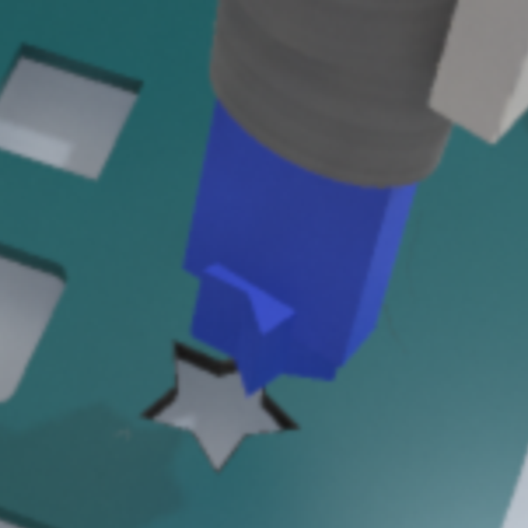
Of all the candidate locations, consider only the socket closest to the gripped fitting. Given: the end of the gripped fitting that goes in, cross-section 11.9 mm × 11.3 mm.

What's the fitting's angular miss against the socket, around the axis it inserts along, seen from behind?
15 degrees clockwise
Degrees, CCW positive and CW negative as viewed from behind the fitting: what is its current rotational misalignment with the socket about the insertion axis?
-15°
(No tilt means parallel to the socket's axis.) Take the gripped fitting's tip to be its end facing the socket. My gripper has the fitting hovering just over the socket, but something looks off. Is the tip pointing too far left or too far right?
Too far left.
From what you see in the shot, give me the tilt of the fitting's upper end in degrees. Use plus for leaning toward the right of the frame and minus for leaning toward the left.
3°
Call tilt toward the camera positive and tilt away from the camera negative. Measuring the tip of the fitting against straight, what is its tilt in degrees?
+4°
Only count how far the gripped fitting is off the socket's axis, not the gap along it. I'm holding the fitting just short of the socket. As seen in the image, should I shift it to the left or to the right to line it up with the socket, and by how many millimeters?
To the left, 3 mm
